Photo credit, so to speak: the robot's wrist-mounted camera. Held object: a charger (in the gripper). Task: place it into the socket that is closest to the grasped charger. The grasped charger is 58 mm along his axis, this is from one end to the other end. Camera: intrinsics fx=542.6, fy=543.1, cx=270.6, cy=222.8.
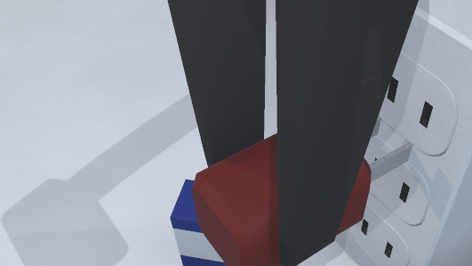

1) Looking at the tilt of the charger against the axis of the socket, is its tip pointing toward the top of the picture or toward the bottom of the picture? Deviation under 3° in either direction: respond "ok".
ok
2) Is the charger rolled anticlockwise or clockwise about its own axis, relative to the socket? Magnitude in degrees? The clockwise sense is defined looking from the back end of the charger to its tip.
clockwise, 2°
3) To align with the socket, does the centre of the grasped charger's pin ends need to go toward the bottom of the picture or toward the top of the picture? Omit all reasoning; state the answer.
up
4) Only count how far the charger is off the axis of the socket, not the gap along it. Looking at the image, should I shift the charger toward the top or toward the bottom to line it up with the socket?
Shift it toward the top of the image.
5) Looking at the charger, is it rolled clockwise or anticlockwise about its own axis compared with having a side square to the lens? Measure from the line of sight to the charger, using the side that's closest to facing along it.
anticlockwise
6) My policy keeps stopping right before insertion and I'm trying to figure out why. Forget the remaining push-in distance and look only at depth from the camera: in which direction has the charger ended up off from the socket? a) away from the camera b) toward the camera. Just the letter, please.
a
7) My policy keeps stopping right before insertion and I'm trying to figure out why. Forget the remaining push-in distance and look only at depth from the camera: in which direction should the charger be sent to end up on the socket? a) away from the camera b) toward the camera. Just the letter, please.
b
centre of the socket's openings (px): [408, 102]
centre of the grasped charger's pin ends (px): [393, 137]
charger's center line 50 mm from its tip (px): [245, 219]
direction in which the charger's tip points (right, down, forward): [0.82, -0.46, 0.33]
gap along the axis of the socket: 4 mm
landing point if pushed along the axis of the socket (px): [403, 131]
